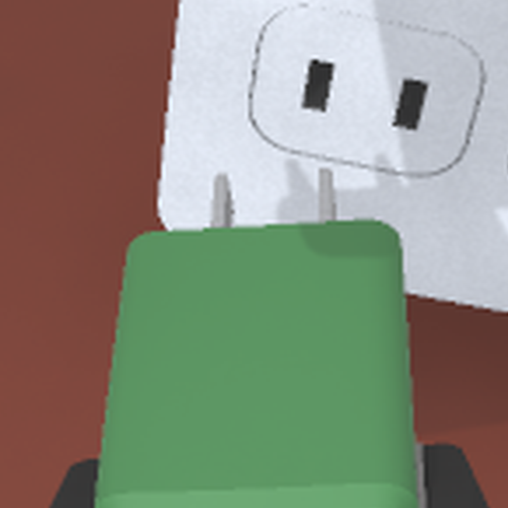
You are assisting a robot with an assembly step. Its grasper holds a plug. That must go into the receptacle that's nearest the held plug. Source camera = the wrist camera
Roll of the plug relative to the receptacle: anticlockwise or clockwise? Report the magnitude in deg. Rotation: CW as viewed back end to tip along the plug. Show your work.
Across its tip, its midline runs from (218, 191) to (333, 184)
Matched to the receptacle, that would run from (218, 181) to (333, 194)
So it's rolled about 13° anticlockwise
=> anticlockwise, 13 degrees
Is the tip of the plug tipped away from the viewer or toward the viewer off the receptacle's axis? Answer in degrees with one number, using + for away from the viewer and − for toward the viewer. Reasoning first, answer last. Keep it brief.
Tip at (275, 187)
30 mm back along its center line: (269, 378)
If it were straight, that would be at (234, 364)
The difference has a component of 8.9 px away from the viewer
At about 6.25 px/mm, that's 8.9 / 6.25 = 1.4 mm
Its back end leans asin(1.4 / 30) = 3° that way, so its tip points toward the viewer
=> -3
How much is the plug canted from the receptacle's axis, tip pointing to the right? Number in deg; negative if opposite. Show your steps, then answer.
Tip at (275, 187)
30 mm back along its center line: (269, 378)
If it were straight, that would be at (234, 364)
The difference has a component of 37.3 px to the right
At about 9.38 px/mm, that's 37.3 / 9.38 = 4.0 mm
Its back end leans asin(4.0 / 30) = 8° that way, so its tip points to the left
=> -8
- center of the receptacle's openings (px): (364, 95)
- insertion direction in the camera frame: [0.06, -0.58, 0.81]
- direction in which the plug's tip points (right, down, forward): [-0.06, -0.64, 0.77]
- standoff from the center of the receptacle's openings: 20.8 mm
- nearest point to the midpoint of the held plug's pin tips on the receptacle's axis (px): (347, 192)
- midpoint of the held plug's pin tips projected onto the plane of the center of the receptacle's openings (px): (299, 91)
